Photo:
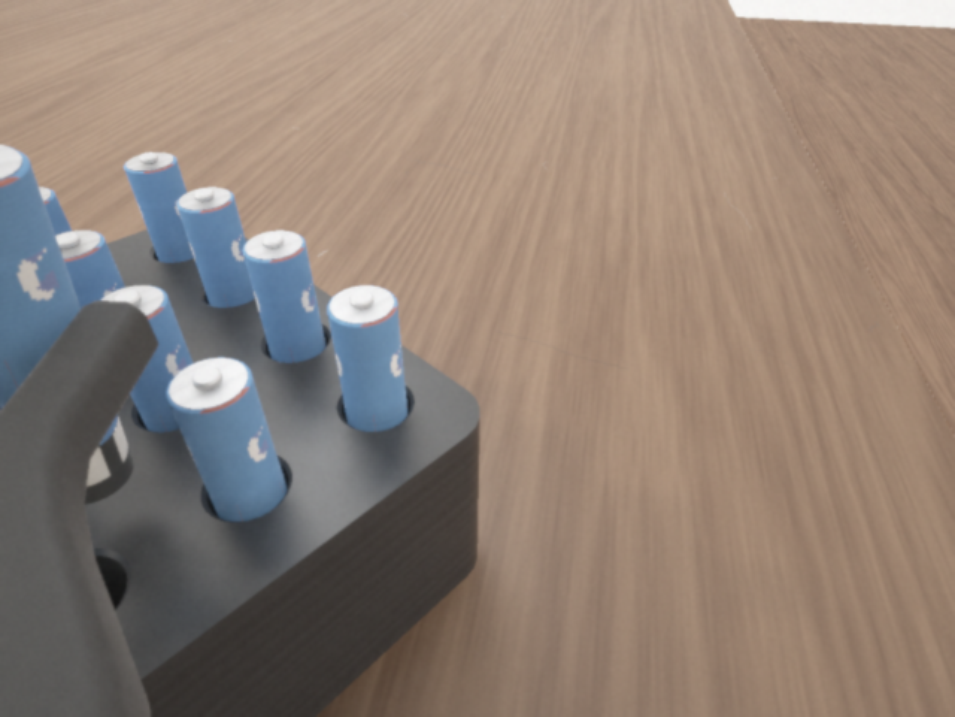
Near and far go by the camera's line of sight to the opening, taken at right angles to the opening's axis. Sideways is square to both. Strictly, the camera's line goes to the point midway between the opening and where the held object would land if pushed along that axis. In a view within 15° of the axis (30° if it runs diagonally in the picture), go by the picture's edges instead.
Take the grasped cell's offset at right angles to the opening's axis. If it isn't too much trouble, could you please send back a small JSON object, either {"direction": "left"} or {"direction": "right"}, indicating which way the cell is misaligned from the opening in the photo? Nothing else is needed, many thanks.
{"direction": "right"}

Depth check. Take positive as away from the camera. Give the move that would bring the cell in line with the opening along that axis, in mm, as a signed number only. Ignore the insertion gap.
-8.5

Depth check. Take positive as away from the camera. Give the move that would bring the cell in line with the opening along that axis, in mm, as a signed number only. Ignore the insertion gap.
-8.5

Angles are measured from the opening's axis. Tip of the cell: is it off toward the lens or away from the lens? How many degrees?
Away from the lens, 6°

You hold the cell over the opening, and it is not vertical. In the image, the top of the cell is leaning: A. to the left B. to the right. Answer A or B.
B
